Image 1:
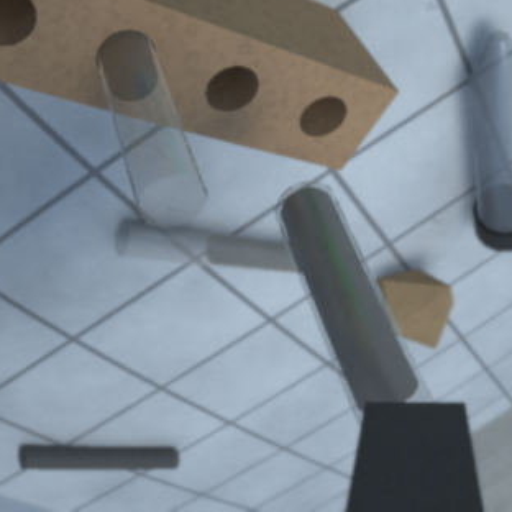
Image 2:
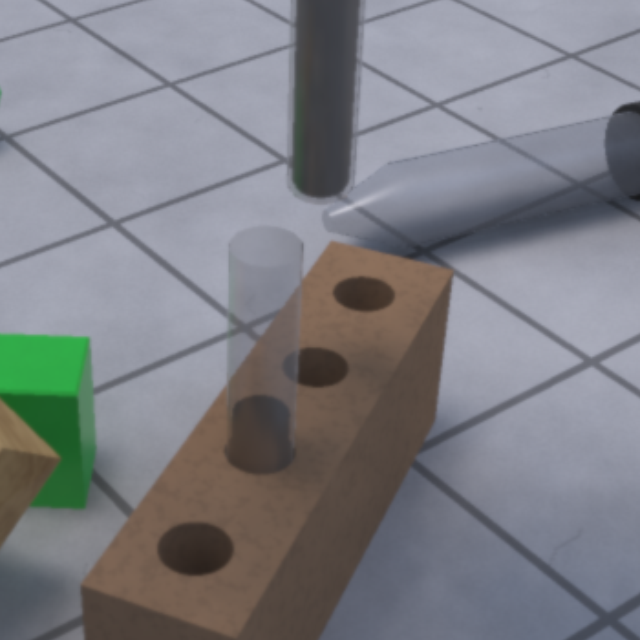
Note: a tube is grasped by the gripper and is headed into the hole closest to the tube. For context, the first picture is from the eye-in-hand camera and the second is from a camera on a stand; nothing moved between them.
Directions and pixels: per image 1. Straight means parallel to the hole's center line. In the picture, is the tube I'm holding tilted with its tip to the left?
No
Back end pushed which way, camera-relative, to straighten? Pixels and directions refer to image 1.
Away from the camera.
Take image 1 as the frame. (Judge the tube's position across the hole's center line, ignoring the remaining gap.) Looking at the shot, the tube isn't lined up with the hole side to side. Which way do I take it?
Left
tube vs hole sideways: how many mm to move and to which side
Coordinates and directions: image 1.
2.6 mm, left
